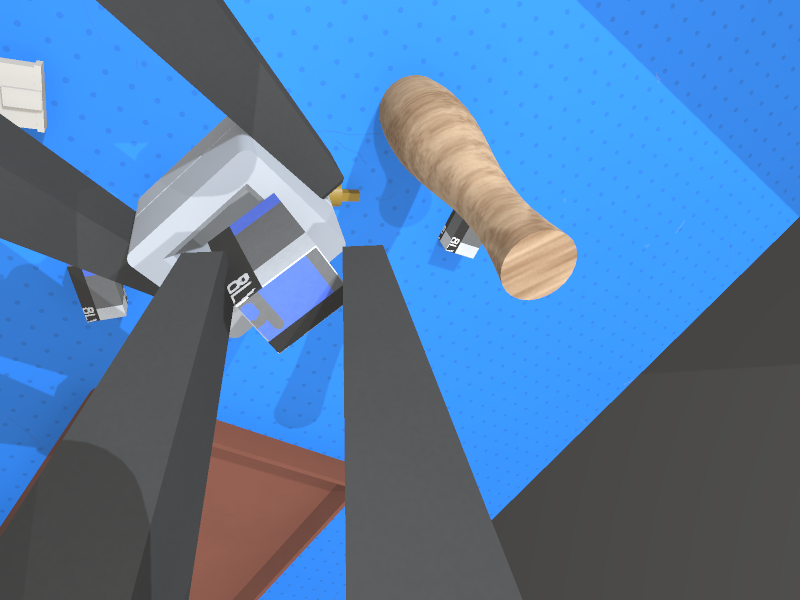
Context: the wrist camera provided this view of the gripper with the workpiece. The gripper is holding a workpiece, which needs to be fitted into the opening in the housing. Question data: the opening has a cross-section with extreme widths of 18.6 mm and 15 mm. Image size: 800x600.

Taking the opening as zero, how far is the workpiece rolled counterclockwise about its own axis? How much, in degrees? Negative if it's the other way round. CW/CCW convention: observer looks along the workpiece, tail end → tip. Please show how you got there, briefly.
Across its tip, its midline runs from (226, 264) to (291, 215)
Matched to the opening, that would run from (231, 268) to (287, 210)
So it's rolled about 9° clockwise
Answer: -9
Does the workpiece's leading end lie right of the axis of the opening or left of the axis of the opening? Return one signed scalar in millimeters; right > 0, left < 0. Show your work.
Tip at (259, 239), opening at (240, 252)
Gap along the axis ≈ 1.6 mm
Pushed straight in, it lands at (258, 235)
Its miss has a component of 20.0 px right
Scale that way ≈ 5.58 px/mm
Offset = 20.0 / 5.58 = 3.6 mm
Answer: 3.6
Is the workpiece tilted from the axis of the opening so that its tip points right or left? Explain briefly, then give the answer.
Tip at (259, 239)
20 mm back along its center line: (287, 284)
If it were straight, that would be at (267, 300)
The difference has a component of 21.0 px right
At about 6.51 px/mm, that's 21.0 / 6.51 = 3.2 mm
Its tail end leans asin(3.2 / 20) = 9° that way, so its tip points left
Answer: left
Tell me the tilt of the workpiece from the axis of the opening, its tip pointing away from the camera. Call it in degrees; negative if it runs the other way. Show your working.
Tip at (259, 239)
20 mm back along its center line: (287, 284)
If it were straight, that would be at (267, 300)
The difference has a component of 11.7 px towards the camera
At about 5.38 px/mm, that's 11.7 / 5.38 = 2.2 mm
Its tail end leans asin(2.2 / 20) = 6° that way, so its tip points away from the camera
Answer: 6
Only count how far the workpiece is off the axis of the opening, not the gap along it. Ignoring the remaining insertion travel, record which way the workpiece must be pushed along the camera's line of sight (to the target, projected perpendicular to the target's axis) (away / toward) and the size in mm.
Away, 3.1 mm
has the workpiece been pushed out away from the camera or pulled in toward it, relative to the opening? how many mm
pulled in toward the camera, 3.1 mm
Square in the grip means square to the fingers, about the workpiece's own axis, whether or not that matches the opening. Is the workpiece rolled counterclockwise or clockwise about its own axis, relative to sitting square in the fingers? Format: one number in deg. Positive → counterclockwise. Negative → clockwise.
30
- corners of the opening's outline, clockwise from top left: (172, 258), (246, 192), (305, 245), (234, 305)
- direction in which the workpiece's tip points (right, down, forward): [-0.39, -0.43, 0.81]
